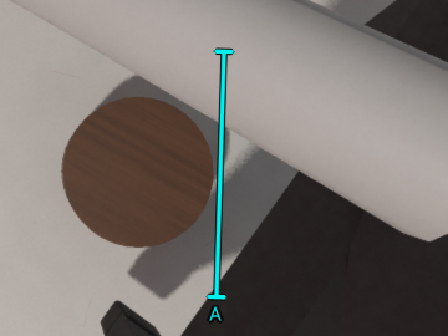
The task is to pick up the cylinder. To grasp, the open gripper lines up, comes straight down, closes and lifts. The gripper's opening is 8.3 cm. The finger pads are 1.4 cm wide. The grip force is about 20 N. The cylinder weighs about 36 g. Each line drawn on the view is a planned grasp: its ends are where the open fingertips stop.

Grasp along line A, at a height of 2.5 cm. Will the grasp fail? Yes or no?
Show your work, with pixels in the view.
Open fingertips: (216, 296) and (224, 51)
Way in: clear.
The fingers overlap it by 0.6 cm from their tips.
They only catch its edge, so the first finger pushes it aside.
Answer: Yes
